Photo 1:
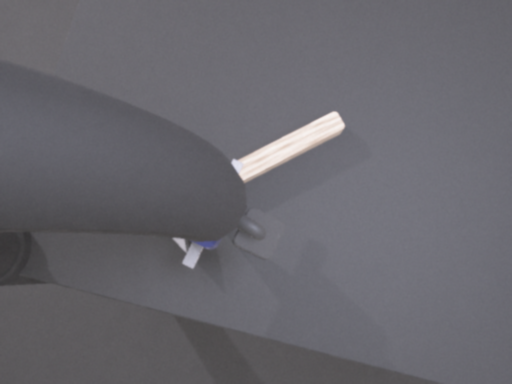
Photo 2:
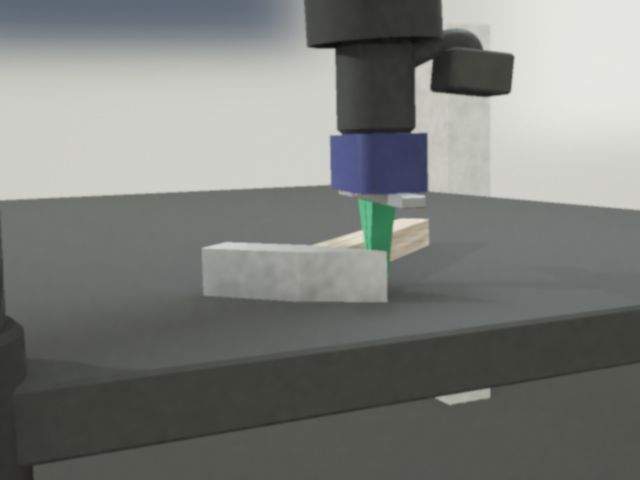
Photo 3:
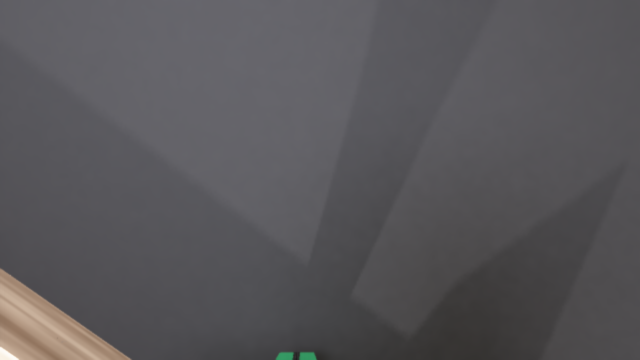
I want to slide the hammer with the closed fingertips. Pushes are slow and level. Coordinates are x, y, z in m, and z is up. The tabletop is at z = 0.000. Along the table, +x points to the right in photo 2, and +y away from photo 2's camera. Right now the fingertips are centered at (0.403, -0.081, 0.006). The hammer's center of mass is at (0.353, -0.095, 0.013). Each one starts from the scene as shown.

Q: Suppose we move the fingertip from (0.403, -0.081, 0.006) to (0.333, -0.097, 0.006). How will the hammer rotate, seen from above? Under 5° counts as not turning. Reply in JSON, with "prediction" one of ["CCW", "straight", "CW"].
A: {"prediction": "CCW"}

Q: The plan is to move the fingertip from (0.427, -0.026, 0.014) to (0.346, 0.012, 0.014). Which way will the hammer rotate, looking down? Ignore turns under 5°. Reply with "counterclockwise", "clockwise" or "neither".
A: counterclockwise

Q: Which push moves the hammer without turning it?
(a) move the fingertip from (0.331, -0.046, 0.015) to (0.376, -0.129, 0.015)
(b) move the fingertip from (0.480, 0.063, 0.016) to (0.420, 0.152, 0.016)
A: (b)

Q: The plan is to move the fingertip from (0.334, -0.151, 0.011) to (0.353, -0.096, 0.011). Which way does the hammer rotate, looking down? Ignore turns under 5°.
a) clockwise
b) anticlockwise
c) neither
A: c

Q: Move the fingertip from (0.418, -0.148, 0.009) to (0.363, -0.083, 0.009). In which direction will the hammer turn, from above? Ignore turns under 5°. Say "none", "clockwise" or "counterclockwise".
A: counterclockwise

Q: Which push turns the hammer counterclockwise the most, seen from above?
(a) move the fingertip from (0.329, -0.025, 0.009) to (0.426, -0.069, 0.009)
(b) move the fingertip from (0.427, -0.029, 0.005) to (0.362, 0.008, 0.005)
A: (b)

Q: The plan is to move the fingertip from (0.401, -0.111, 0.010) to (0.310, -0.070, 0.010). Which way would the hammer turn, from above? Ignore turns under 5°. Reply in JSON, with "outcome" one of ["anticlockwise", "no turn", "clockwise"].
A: {"outcome": "anticlockwise"}

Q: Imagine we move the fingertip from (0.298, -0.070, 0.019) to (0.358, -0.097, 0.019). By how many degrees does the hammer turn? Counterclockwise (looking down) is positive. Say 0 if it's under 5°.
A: 0

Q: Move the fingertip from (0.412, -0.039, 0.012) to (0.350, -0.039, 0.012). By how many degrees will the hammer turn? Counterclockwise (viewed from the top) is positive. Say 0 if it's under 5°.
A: 35

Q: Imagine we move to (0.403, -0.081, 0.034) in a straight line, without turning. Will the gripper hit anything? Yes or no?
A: No
